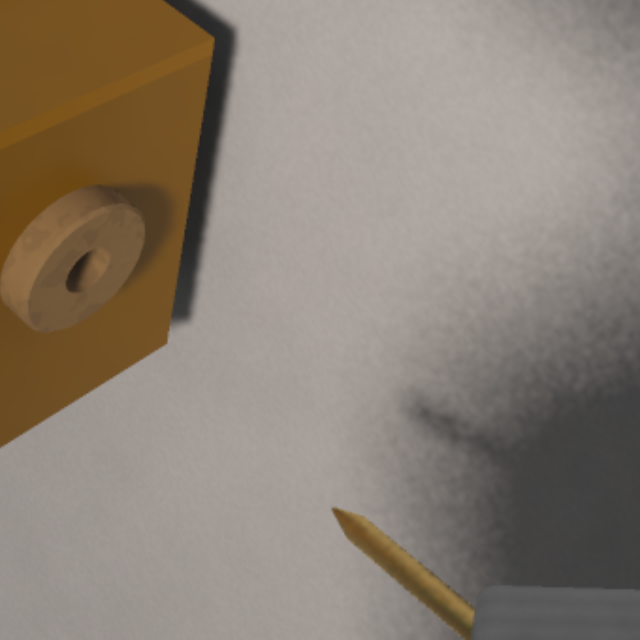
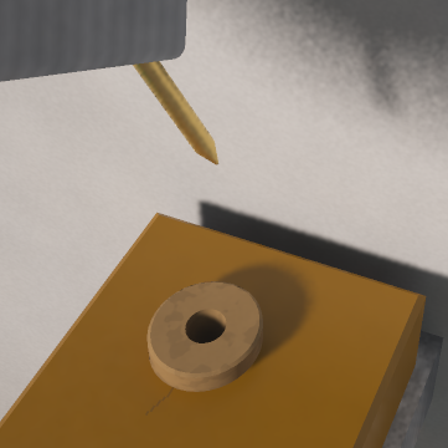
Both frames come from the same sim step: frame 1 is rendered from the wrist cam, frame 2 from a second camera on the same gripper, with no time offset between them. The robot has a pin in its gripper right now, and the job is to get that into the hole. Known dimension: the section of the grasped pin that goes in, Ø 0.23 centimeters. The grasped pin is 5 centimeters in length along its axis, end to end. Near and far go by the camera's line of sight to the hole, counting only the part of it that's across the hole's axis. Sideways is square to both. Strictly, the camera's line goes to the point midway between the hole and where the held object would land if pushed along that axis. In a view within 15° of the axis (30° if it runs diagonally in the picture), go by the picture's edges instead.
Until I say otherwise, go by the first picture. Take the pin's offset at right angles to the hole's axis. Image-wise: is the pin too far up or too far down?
Too far down

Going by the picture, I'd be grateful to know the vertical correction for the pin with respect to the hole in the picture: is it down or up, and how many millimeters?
Up, 1.4 mm

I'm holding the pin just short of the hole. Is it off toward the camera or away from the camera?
It's off away from the camera.

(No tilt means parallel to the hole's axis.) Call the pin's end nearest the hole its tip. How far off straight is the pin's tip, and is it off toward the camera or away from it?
21°, away from the camera

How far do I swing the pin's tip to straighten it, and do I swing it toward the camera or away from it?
21°, toward the camera

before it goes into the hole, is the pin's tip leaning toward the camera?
no
